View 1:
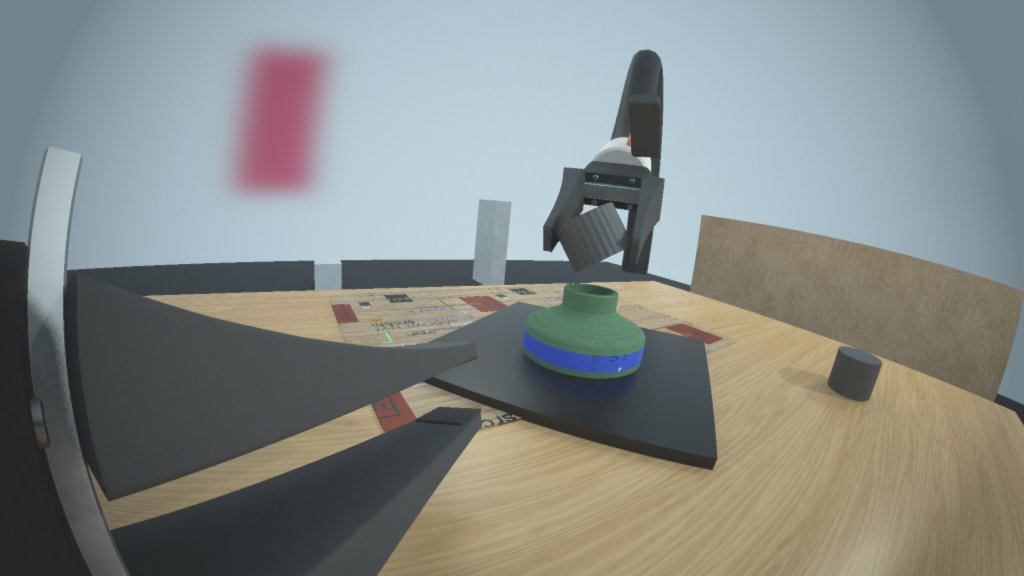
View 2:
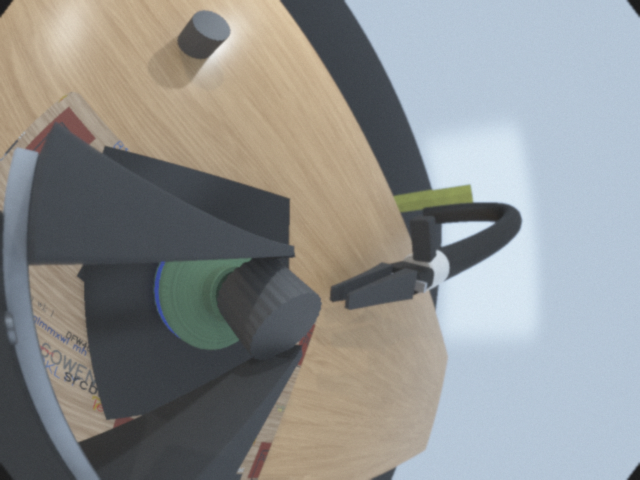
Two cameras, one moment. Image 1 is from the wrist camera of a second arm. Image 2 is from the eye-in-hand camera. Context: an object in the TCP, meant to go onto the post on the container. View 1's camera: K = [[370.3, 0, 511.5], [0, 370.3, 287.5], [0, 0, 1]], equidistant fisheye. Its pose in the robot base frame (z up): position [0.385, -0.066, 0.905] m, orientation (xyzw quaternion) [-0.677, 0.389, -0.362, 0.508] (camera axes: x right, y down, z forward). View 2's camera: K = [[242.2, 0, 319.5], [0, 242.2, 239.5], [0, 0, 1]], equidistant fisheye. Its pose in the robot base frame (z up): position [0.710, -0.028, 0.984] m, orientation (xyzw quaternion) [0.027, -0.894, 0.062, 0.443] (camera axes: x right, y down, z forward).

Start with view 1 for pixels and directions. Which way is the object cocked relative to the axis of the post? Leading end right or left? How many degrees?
Right, 33 degrees

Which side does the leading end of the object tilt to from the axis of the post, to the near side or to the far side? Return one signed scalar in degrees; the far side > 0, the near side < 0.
-5

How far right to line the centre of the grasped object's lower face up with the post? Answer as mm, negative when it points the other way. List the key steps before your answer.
Leading end at (603, 258), post at (591, 289)
Gap along the axis ≈ 21.4 mm
Pushed straight on, it lands at (599, 289)
Its miss has a component of 7.8 px right
Scale that way ≈ 1.46 px/mm
Offset = 7.8 / 1.46 = 5.3 mm
Answer: -5.3
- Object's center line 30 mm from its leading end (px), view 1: (584, 218)
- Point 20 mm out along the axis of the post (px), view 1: (595, 260)
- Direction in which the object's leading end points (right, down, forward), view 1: [0.43, 0.90, -0.01]
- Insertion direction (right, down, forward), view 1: [-0.09, 0.97, 0.22]
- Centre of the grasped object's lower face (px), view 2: (252, 290)
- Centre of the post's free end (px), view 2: (237, 295)
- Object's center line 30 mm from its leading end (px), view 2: (286, 327)
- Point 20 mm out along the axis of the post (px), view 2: (256, 298)
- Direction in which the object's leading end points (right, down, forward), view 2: [-0.69, -0.48, 0.55]
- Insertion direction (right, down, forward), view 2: [-0.79, 0.09, 0.60]
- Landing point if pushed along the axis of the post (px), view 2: (232, 287)

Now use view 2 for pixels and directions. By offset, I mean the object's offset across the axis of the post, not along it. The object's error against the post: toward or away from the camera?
Toward
